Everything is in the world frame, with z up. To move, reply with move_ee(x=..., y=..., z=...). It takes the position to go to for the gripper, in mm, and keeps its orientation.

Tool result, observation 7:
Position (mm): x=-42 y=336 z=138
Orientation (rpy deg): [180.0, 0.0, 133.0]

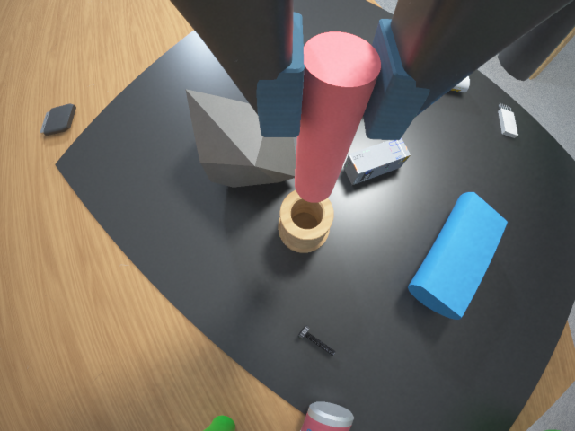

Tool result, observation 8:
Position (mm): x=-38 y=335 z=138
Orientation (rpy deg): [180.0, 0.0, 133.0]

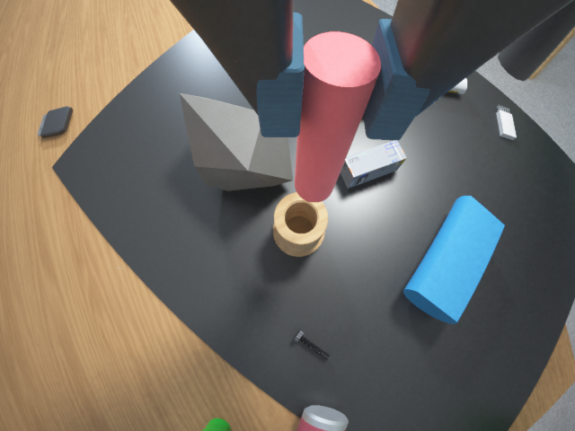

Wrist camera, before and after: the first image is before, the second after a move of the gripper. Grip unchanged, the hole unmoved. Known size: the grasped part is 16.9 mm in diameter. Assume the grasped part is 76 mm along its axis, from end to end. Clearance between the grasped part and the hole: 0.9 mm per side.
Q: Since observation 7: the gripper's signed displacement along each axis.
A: x=4 y=-1 z=0
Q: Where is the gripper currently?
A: x=-38 y=335 z=138
